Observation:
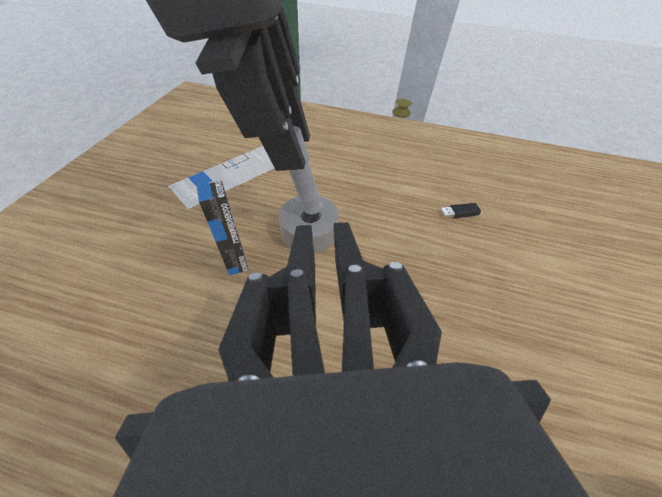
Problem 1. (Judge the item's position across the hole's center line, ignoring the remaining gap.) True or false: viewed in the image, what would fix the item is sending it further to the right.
False
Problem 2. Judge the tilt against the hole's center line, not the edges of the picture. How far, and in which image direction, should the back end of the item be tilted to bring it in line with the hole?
15° to the right
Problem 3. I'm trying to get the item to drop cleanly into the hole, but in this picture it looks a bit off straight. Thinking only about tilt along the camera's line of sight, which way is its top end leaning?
Away from the camera
